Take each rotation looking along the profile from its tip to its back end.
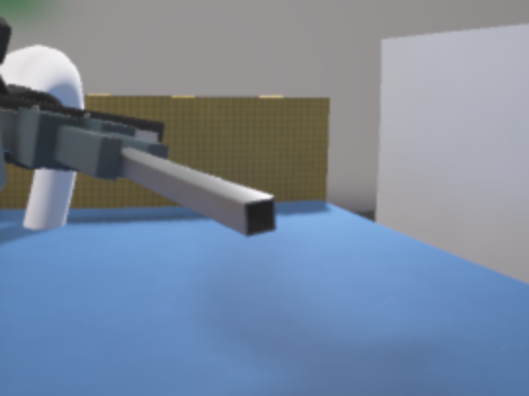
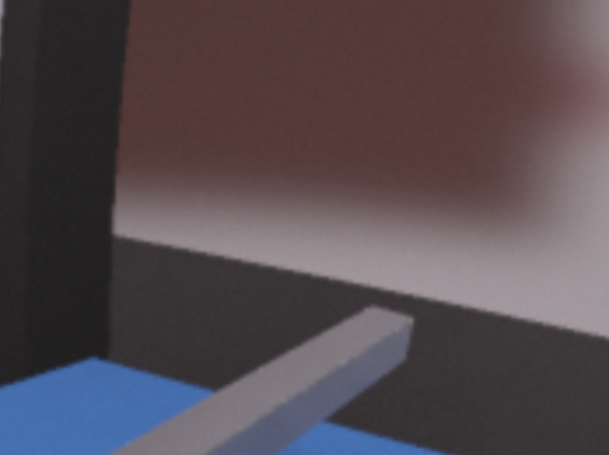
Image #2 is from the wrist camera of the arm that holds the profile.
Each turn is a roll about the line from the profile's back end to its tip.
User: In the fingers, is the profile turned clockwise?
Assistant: No
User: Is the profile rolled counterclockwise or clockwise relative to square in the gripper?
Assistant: Counterclockwise
